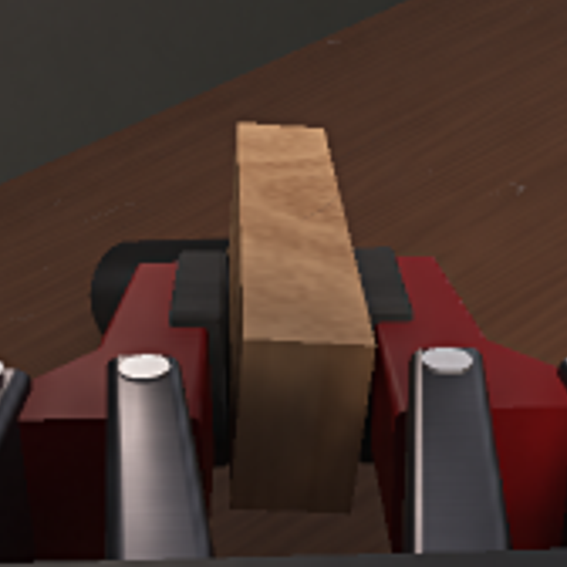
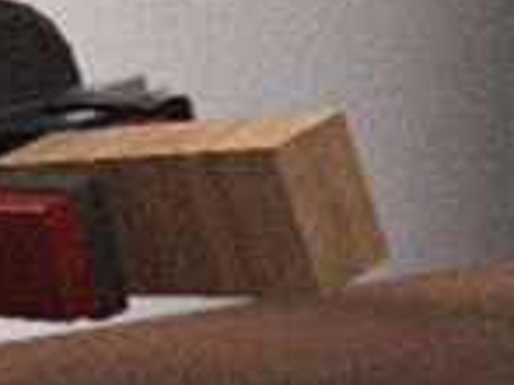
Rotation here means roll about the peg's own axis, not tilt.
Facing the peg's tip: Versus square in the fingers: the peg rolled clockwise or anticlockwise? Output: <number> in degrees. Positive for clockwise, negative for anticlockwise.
-6
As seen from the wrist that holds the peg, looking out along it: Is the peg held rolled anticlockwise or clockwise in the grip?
clockwise
